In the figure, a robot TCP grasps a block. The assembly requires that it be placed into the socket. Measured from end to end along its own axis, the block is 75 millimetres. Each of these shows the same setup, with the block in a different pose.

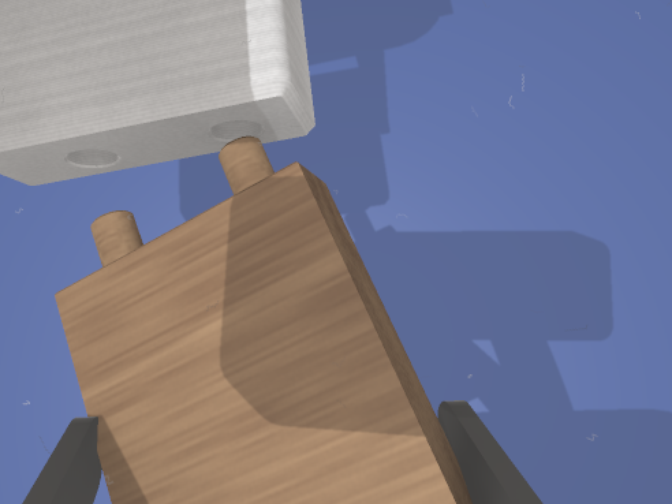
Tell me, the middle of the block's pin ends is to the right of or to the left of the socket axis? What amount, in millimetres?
1.7 mm right

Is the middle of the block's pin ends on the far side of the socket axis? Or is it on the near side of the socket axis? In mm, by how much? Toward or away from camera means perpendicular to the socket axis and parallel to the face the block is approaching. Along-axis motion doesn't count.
3.0 mm to the far side
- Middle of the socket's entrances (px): [162, 145]

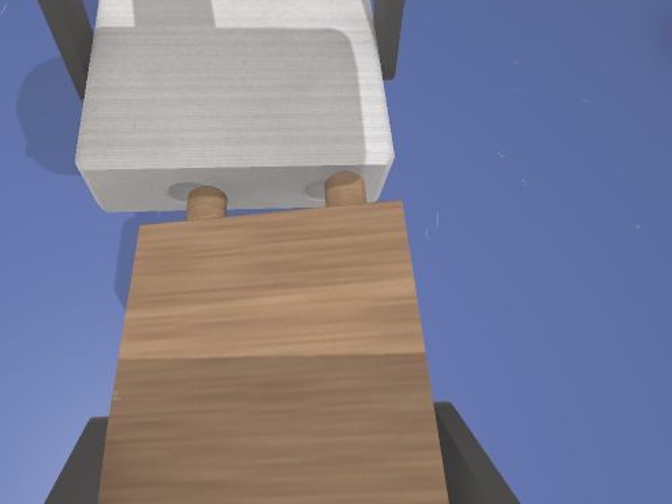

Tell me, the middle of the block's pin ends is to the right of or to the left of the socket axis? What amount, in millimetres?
3.6 mm right

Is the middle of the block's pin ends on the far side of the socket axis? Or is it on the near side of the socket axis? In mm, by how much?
2.8 mm to the near side
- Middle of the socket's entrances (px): [258, 192]

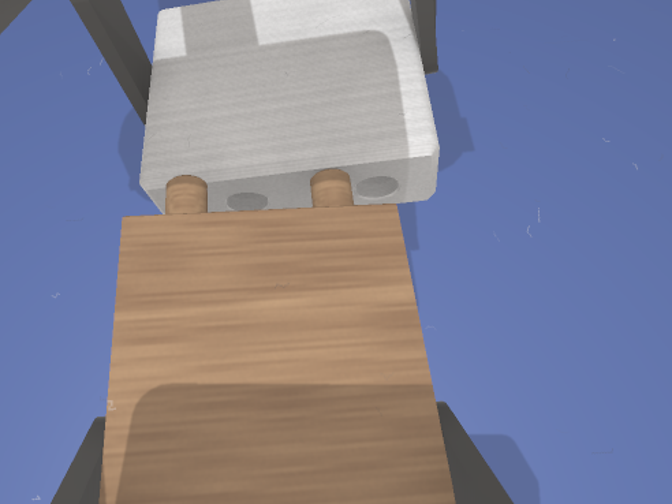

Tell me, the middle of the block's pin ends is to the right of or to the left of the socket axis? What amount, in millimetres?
11.0 mm left

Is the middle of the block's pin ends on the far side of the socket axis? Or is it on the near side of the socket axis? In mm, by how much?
11.0 mm to the near side
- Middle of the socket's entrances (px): [311, 196]

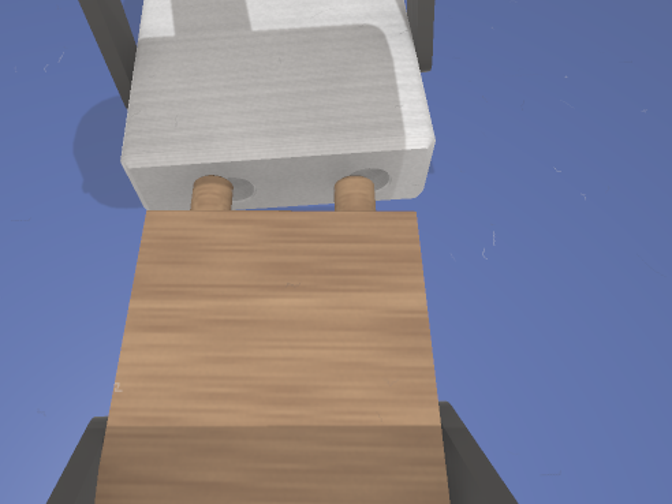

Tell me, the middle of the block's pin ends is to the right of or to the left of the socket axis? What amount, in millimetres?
3.4 mm left

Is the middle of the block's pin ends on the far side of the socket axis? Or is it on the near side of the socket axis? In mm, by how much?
4.0 mm to the near side
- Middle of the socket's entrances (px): [299, 186]

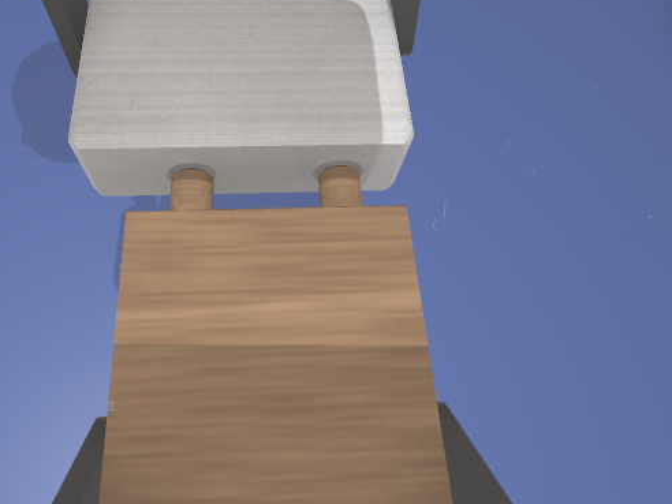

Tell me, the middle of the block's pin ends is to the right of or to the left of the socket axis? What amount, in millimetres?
0.0 mm

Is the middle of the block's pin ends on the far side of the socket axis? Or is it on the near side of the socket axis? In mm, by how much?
0.0 mm
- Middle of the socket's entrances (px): [266, 174]

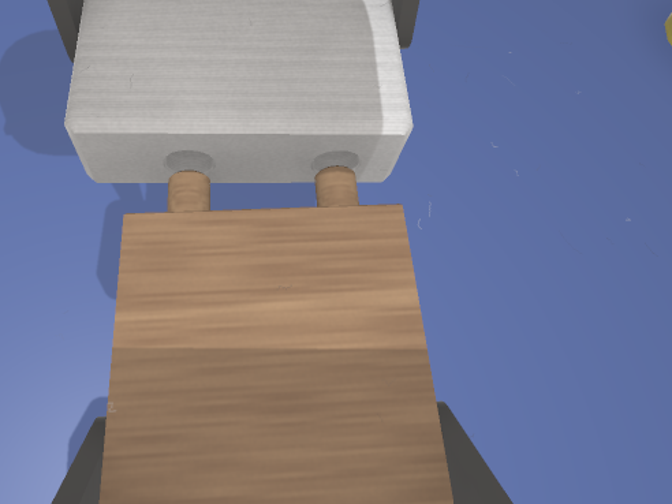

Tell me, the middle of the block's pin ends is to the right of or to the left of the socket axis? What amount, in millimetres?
0.3 mm left

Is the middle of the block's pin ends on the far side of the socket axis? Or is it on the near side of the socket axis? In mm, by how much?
2.3 mm to the far side
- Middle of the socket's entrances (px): [263, 163]

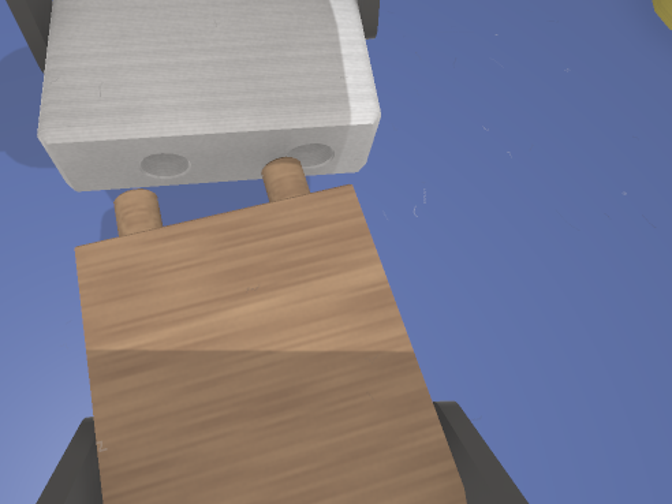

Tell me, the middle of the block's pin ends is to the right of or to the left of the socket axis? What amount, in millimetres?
5.9 mm left
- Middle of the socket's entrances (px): [238, 161]

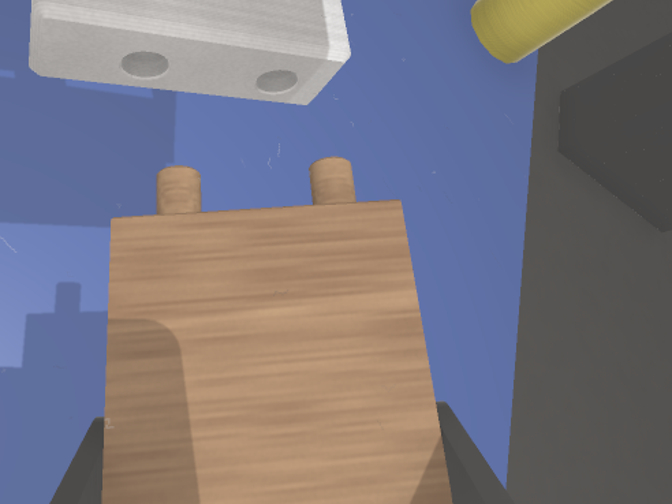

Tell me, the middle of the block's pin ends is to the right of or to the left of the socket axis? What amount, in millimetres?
6.2 mm right

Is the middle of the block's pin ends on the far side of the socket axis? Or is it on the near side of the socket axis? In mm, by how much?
3.8 mm to the near side
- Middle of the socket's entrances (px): [214, 74]
